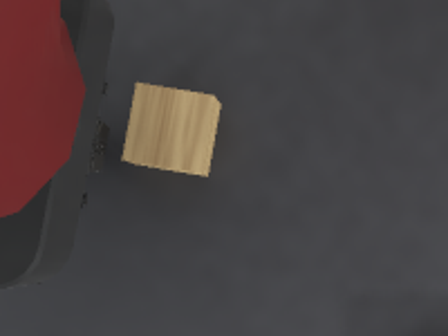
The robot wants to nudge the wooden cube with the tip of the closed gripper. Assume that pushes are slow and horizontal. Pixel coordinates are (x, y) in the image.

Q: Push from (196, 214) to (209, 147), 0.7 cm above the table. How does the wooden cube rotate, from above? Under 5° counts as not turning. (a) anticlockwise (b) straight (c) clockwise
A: a
